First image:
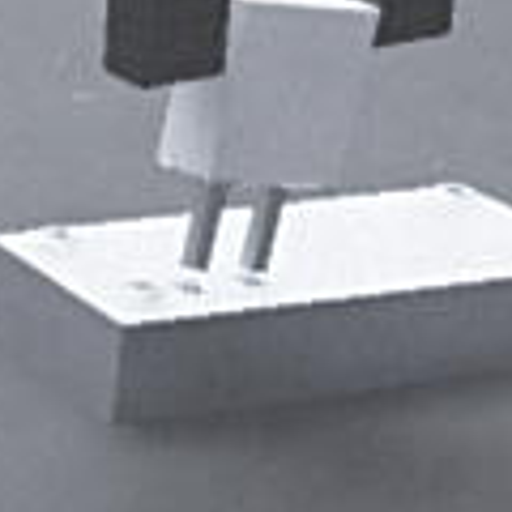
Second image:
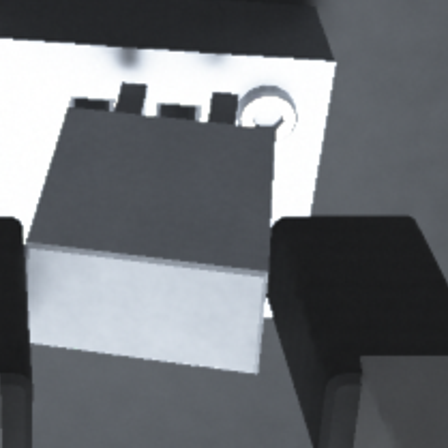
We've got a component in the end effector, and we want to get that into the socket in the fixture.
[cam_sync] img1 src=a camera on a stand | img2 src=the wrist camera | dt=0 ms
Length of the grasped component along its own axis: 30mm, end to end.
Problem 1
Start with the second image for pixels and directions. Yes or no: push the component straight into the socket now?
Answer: No. Tilt the component's back end 9 deg right, pivoting on its tip. Turn it 3 deg clockwise, as seen from its back end. Move the component 4 mm left and 4 mm farther from the camera. Then guide it straight in.
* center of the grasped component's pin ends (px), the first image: (223, 269)
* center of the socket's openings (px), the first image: (223, 282)
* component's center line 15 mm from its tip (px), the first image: (255, 136)
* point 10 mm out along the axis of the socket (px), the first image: (234, 197)
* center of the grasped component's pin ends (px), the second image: (178, 99)
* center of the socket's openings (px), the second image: (133, 120)
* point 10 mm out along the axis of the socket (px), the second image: (138, 177)
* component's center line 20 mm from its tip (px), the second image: (156, 227)
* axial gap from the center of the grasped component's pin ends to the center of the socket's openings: 4 mm
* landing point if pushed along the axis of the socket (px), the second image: (176, 80)
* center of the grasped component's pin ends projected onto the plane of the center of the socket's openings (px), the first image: (219, 299)
